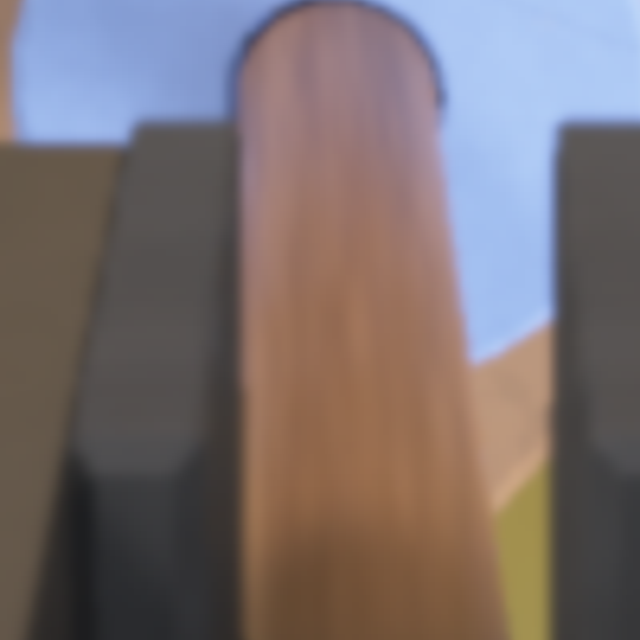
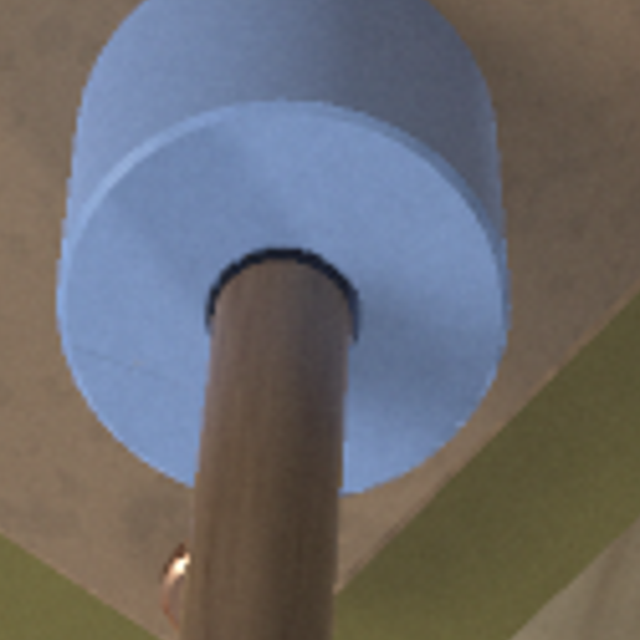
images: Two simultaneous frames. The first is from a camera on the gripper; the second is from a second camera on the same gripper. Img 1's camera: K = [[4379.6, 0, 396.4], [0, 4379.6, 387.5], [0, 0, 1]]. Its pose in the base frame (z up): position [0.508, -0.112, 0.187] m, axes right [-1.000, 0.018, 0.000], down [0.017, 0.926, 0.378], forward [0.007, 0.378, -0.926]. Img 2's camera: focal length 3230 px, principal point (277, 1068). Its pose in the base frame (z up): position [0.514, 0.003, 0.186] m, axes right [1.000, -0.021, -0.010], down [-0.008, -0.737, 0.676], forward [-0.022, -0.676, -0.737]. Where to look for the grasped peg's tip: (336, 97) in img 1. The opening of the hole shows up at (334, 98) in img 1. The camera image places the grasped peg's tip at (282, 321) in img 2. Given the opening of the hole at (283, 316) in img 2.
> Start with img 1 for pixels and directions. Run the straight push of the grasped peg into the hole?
Yes. It's lined up and straight, so push it straight in.
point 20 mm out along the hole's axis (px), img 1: (324, 335)
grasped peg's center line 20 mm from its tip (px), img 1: (352, 322)
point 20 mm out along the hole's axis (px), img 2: (278, 569)
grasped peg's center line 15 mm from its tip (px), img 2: (266, 511)
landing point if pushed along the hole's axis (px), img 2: (282, 318)
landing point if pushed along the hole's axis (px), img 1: (336, 94)
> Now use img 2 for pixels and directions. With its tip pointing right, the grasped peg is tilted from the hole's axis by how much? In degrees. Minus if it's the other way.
1.9
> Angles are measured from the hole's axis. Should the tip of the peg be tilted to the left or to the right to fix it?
The tip should be tilted to the left.
